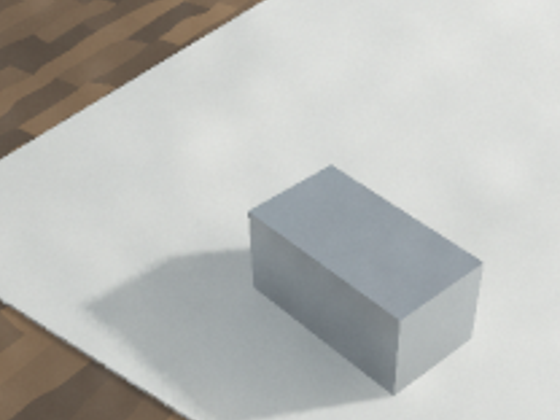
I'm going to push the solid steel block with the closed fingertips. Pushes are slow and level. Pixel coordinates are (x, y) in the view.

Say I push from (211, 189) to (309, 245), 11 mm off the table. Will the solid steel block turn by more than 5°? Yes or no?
No
